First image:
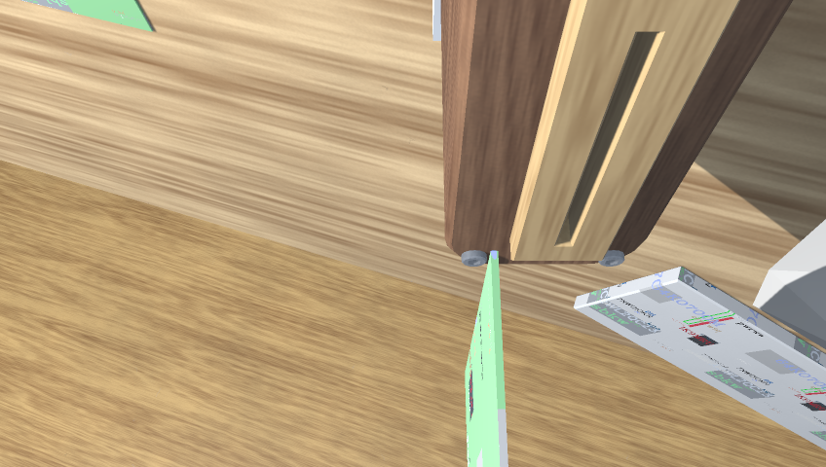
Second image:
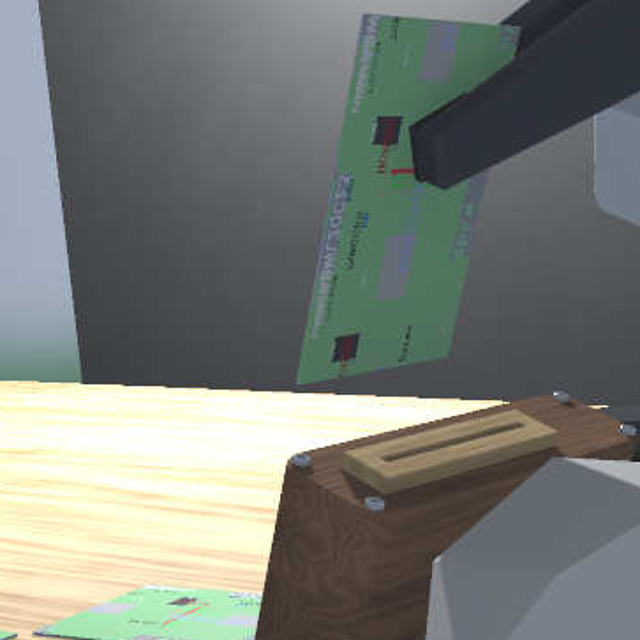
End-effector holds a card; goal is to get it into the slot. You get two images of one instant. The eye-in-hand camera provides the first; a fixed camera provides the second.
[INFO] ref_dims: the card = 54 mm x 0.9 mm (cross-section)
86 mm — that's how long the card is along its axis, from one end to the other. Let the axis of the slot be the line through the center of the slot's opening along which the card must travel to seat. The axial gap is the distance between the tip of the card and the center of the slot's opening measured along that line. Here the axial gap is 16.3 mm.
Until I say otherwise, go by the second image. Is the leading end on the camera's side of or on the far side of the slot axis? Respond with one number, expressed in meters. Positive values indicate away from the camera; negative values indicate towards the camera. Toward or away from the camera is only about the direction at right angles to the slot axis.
-0.006
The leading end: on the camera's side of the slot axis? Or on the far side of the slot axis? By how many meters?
camera's side, 0.006 m
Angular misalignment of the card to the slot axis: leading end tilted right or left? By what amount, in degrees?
0°
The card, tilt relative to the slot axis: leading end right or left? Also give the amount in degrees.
0°
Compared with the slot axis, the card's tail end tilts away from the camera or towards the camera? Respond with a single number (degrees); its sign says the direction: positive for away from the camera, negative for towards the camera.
0
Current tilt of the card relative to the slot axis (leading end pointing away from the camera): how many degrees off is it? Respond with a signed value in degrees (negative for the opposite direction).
0
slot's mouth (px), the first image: (597, 163)
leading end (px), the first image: (478, 322)
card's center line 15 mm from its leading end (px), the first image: (481, 423)
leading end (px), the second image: (375, 370)
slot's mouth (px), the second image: (457, 440)
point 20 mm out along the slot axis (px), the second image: (473, 369)
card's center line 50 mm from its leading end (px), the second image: (415, 175)
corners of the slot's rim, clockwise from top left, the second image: (380, 457), (518, 422), (525, 425), (387, 461)
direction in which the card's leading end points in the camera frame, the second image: [-0.24, 0.88, 0.41]
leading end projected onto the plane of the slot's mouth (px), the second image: (363, 428)
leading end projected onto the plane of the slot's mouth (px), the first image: (474, 223)
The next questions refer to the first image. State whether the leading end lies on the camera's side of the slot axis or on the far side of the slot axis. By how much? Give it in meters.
far side, 0.017 m
